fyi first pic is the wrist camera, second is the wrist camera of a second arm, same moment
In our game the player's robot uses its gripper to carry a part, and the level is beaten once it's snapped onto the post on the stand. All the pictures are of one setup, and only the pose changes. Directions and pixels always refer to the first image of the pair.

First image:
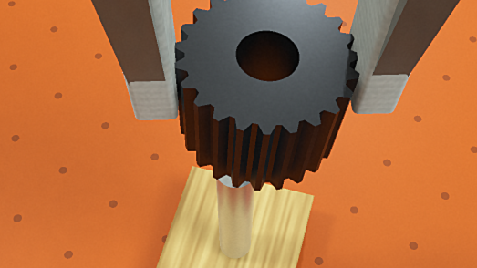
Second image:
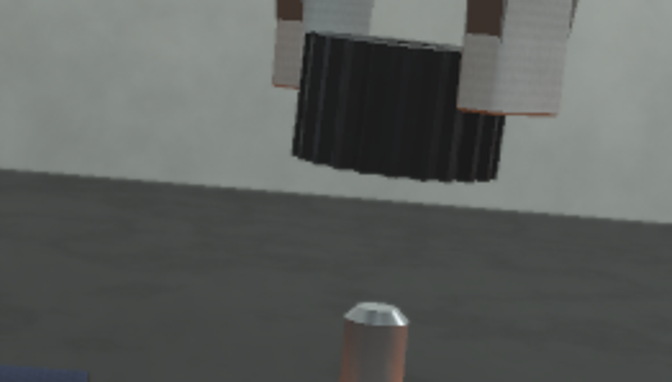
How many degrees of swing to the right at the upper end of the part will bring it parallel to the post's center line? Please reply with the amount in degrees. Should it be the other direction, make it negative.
-2
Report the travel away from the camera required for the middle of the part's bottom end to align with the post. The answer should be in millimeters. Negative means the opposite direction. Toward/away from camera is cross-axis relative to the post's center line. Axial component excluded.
4.0
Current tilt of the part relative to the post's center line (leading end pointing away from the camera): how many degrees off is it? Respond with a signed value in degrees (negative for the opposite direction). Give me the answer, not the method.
0
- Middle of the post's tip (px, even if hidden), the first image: x=235, y=165

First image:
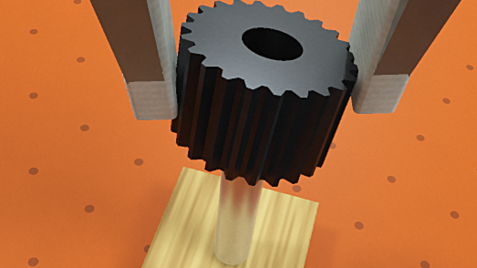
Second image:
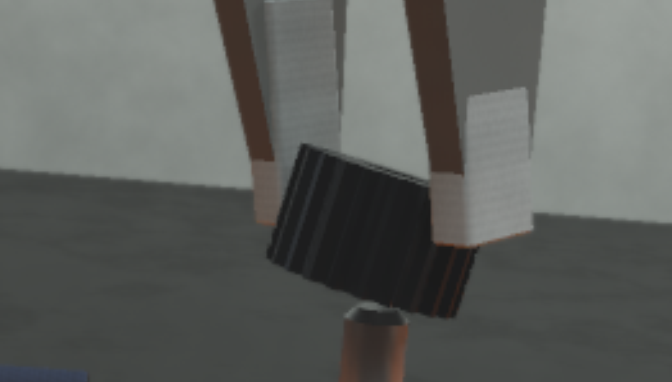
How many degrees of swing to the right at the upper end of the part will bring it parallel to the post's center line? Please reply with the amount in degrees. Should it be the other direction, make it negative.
-5
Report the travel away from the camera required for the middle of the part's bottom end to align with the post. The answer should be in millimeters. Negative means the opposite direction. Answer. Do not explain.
4.2
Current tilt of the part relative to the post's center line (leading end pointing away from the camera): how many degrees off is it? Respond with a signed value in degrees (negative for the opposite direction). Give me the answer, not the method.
-12
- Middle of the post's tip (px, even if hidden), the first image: x=249, y=129

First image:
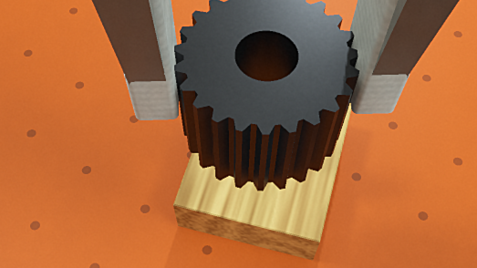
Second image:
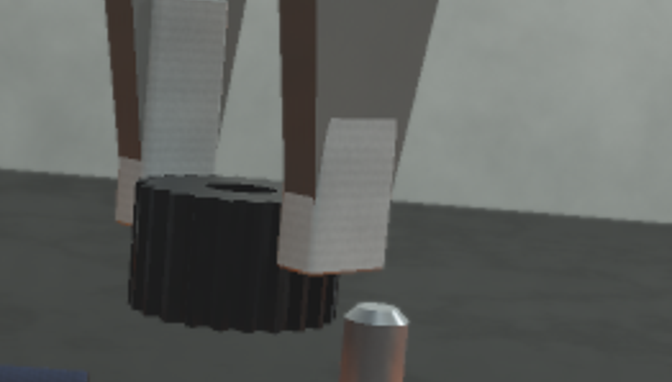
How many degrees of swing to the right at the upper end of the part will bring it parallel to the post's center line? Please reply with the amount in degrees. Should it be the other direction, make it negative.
0
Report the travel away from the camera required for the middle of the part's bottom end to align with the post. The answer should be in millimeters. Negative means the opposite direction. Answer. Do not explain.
26.9
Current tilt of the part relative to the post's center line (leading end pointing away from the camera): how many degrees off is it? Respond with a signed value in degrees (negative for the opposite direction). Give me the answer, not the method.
0
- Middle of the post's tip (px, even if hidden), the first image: x=283, y=24

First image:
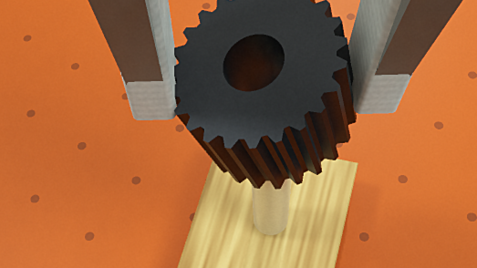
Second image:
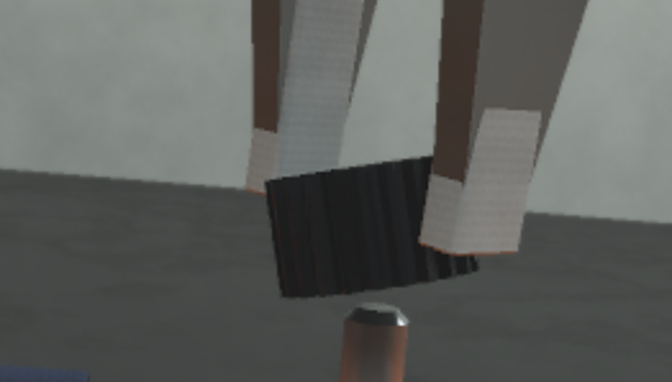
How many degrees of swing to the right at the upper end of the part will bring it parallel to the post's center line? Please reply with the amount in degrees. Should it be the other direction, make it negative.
14
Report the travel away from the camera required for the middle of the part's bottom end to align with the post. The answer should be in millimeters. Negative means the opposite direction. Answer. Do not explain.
1.3
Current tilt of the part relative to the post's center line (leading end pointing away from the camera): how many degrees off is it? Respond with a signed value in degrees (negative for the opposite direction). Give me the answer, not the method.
6
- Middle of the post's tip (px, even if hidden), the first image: x=271, y=122
